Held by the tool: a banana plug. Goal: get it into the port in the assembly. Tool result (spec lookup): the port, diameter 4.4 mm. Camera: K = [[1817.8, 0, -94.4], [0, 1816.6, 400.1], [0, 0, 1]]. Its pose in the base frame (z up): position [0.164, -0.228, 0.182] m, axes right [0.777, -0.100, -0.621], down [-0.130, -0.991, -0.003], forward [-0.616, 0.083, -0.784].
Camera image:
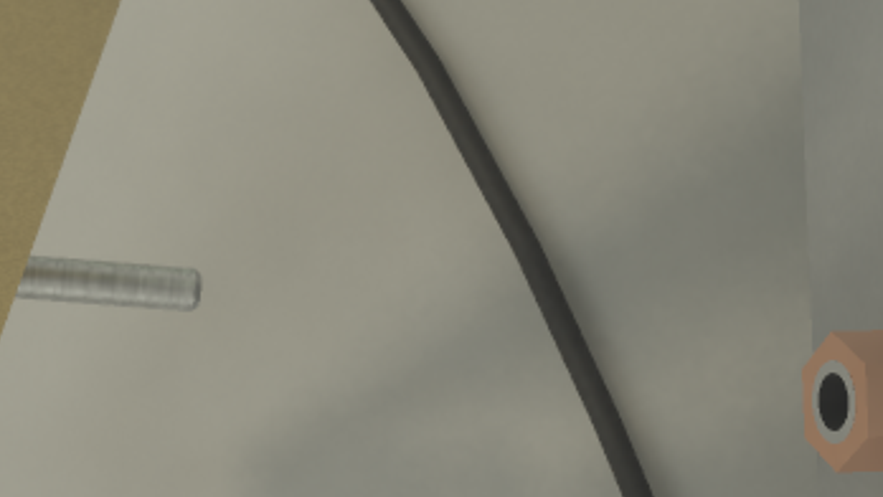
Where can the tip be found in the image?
[200, 290]
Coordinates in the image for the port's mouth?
[834, 401]
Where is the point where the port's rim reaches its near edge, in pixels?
[849, 402]
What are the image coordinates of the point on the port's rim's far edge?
[818, 401]
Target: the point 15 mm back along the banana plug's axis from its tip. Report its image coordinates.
[32, 277]
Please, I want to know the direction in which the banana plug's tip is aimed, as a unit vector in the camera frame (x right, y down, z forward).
[0.99, 0.08, -0.09]
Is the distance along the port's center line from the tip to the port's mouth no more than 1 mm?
no
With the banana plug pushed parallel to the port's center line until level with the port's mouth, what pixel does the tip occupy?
[679, 277]
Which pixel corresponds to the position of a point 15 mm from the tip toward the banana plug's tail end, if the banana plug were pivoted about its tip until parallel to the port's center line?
[32, 295]
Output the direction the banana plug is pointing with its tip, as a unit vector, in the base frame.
[0.81, -0.19, -0.55]
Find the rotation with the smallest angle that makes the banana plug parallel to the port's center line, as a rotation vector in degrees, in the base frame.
[5, 5, 5]
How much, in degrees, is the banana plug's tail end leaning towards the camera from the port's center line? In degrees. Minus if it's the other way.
-6
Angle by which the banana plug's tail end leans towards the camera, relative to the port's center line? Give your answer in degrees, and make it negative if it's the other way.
-6
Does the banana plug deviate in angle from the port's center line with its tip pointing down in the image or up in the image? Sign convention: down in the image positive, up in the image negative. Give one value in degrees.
6
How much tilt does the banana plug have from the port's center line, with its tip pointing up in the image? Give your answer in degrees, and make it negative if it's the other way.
-6
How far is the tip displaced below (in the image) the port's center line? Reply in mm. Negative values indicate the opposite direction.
-10.5
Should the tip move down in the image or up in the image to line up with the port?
down
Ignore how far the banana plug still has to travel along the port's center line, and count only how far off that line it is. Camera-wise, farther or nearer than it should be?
Farther
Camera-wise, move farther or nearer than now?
Nearer
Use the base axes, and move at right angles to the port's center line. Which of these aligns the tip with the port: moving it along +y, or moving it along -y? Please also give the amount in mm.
-y, 13.2 mm
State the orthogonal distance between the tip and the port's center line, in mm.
28.4 mm
